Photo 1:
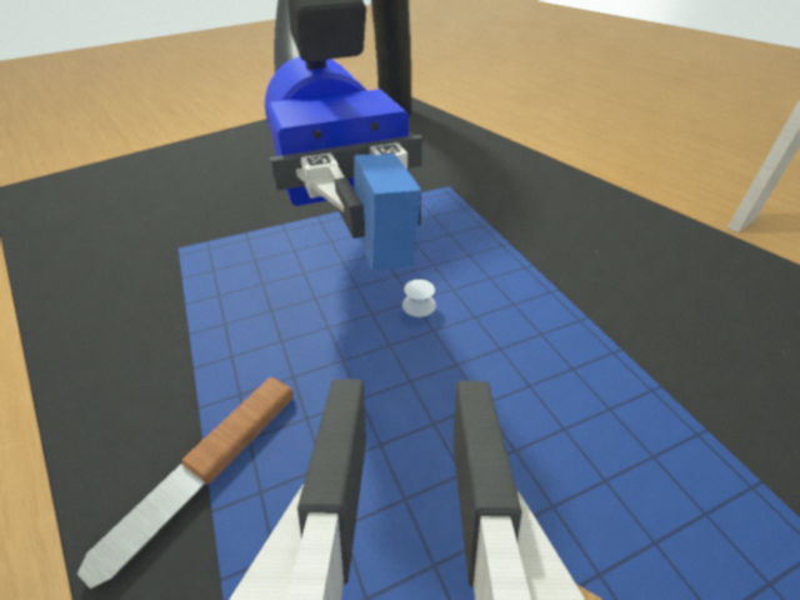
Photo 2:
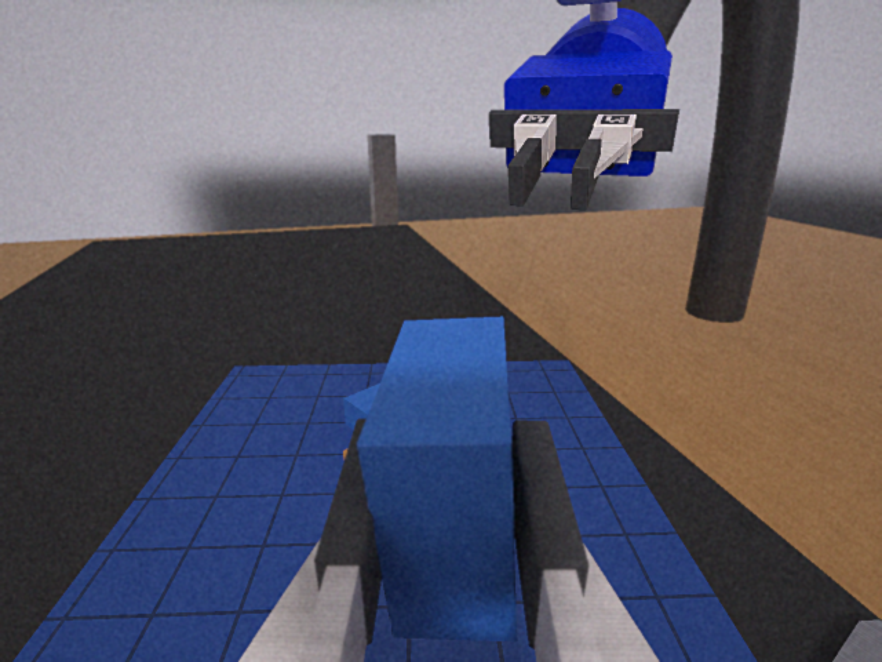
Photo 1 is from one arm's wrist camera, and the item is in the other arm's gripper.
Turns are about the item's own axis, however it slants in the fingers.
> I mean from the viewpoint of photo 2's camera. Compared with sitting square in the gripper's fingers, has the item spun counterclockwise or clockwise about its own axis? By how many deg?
5° counterclockwise
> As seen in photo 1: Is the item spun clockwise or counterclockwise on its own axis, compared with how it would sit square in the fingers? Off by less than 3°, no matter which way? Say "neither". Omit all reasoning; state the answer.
clockwise
